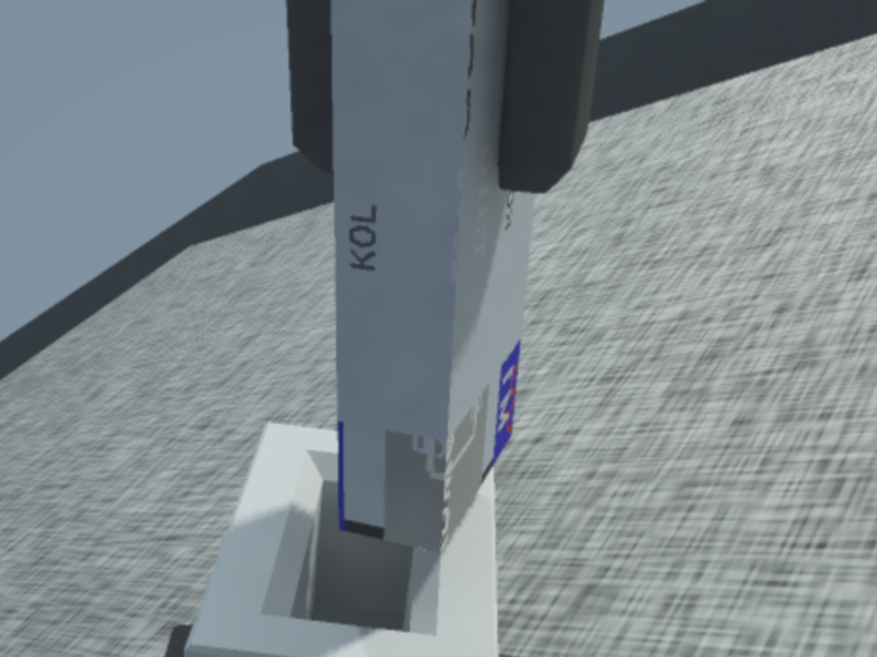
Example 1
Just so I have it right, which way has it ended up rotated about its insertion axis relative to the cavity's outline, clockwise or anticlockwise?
Clockwise

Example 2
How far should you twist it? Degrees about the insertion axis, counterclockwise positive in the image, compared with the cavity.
+17

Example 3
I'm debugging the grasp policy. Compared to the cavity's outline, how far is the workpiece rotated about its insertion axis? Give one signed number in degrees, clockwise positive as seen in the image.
17°

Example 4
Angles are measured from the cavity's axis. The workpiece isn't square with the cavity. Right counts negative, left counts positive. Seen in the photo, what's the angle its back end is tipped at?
5°

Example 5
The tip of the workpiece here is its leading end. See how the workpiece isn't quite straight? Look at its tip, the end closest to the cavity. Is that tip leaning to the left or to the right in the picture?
Right

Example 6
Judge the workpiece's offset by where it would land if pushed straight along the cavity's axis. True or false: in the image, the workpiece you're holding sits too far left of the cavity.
False

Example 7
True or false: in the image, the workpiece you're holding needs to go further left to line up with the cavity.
True

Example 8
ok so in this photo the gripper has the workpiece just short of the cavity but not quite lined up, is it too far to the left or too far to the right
too far to the right

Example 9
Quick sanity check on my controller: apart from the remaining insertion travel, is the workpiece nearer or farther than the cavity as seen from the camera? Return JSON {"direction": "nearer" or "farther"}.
{"direction": "farther"}

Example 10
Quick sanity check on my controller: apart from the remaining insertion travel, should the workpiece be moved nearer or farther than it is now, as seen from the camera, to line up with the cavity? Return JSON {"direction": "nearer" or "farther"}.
{"direction": "nearer"}

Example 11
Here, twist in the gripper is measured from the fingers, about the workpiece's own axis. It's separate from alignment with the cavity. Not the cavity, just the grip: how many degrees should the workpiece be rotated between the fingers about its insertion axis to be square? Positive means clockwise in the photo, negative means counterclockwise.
-5°
